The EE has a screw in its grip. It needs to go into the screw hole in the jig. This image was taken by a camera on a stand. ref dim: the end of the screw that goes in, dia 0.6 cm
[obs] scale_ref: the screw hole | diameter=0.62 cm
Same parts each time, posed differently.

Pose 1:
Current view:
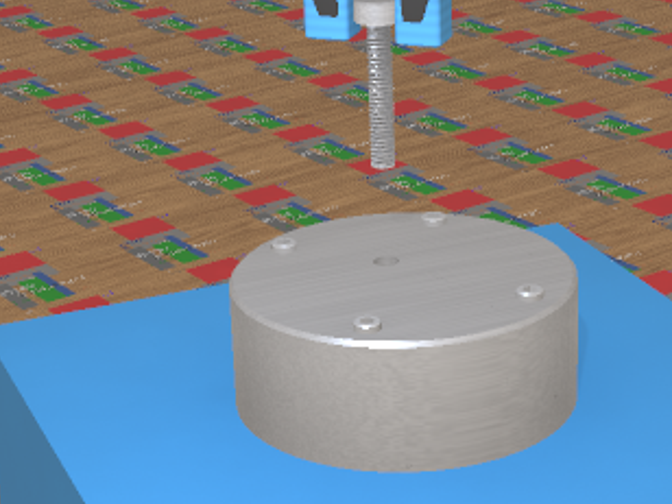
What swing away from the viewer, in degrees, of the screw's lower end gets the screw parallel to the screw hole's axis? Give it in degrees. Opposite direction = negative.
0
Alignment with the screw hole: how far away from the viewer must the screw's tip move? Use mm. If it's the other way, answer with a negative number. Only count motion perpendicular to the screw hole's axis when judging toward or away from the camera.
0

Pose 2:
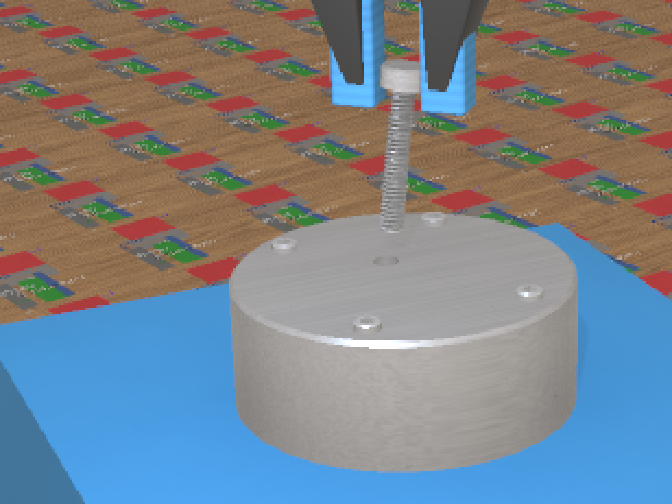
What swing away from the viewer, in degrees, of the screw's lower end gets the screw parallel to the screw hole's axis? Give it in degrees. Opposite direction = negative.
4
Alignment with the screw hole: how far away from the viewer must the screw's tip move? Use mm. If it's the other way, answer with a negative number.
-3

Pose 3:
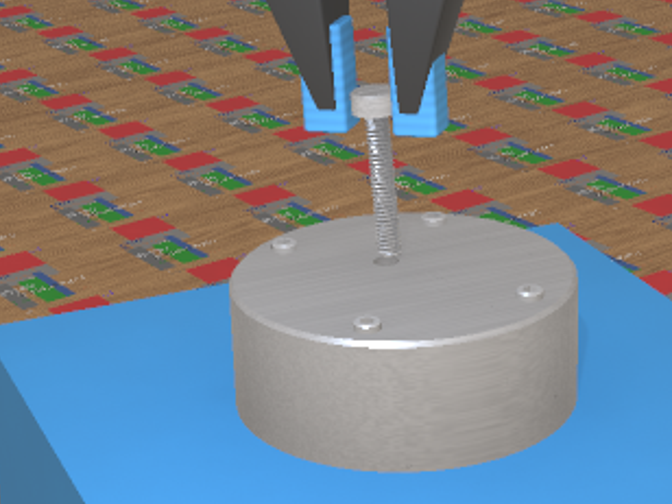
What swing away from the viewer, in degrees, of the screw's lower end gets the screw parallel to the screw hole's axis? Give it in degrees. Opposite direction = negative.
1
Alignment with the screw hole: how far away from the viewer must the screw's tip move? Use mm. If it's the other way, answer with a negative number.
-1

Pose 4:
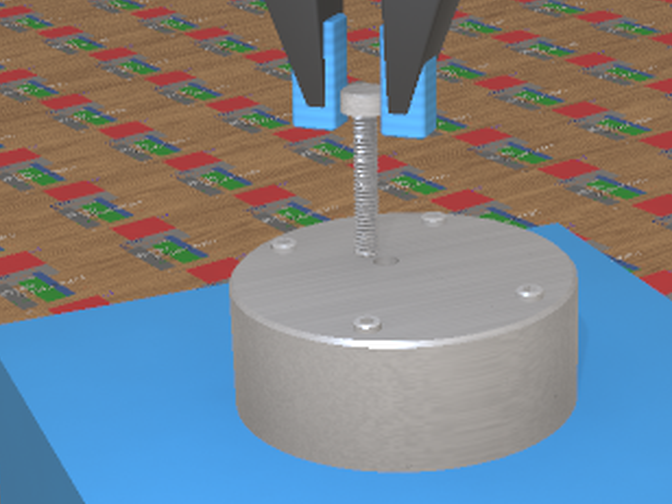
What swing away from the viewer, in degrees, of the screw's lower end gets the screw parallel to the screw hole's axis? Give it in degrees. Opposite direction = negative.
2
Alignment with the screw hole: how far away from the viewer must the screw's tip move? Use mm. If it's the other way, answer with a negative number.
-2

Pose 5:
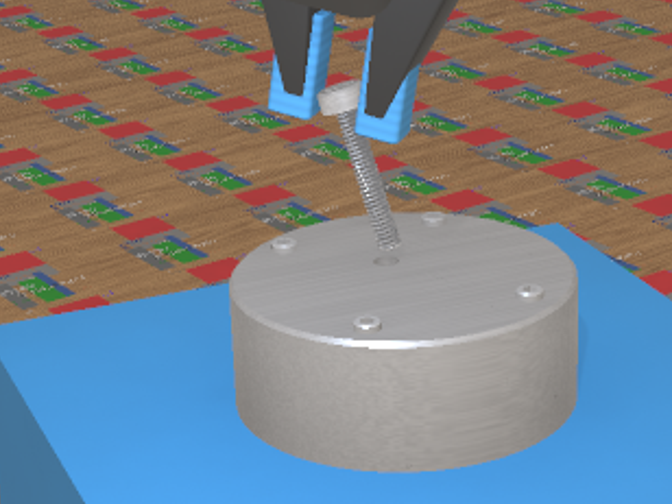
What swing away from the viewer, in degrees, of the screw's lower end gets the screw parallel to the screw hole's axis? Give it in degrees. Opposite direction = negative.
7
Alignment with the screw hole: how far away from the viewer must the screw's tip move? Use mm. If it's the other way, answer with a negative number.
0

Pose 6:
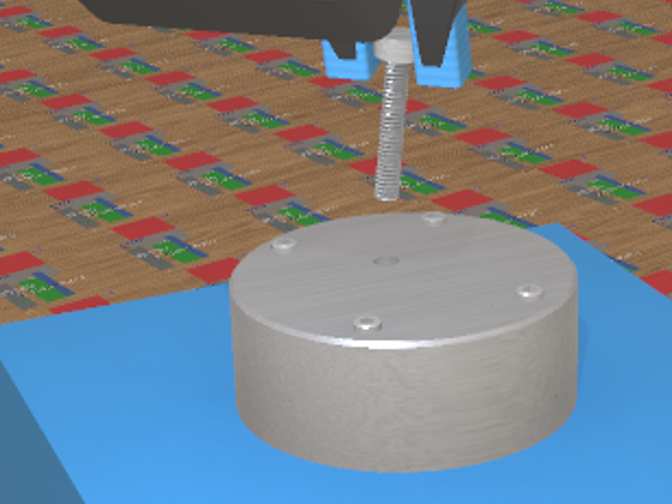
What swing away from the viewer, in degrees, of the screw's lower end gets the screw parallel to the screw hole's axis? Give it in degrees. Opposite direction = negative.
-2
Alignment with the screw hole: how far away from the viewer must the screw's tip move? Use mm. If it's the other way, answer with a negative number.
-1

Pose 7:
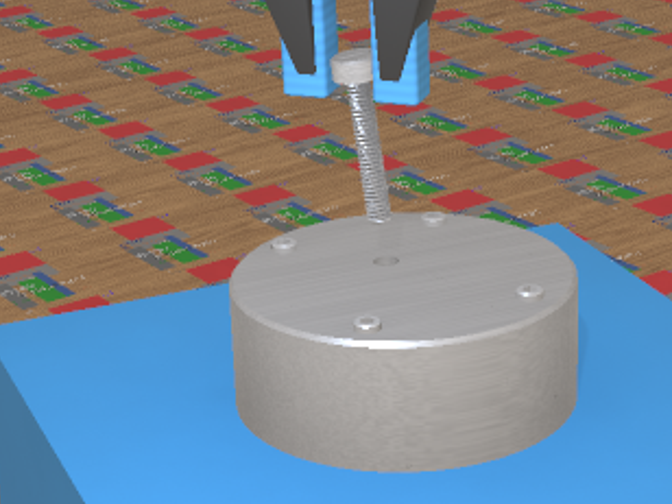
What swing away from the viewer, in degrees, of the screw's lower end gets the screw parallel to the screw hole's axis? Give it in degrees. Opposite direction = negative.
0
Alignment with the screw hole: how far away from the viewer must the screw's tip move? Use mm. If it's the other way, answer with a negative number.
3

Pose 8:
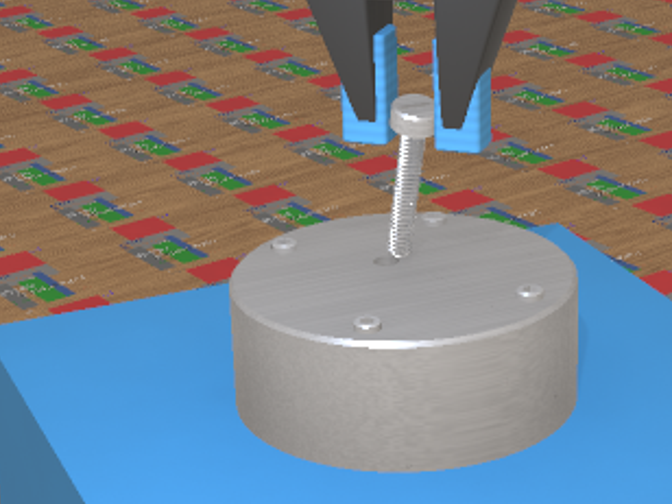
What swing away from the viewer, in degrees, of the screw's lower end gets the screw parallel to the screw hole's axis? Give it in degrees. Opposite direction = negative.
-14
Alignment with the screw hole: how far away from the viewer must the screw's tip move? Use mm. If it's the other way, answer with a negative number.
1
